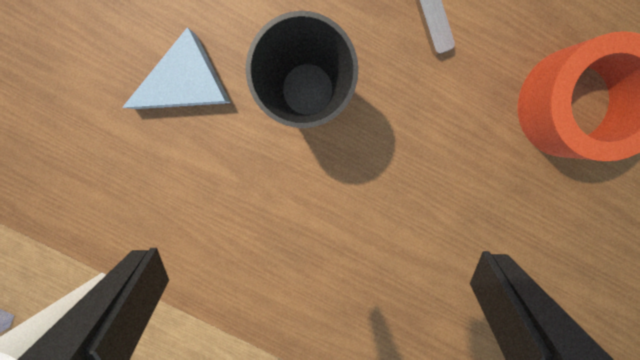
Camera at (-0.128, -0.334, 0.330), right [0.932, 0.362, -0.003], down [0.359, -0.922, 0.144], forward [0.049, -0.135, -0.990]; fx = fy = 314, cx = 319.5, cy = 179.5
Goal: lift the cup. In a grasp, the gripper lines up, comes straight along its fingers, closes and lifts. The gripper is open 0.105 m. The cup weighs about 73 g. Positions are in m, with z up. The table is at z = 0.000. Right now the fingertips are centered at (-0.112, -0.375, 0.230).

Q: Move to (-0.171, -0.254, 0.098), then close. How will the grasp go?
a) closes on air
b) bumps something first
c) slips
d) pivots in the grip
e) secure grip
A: c

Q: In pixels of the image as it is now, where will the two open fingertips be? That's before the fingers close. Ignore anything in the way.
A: (228, 1) and (380, 2)

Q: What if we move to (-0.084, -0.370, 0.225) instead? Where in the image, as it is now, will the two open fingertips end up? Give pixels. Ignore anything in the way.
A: (250, 272) and (545, 276)
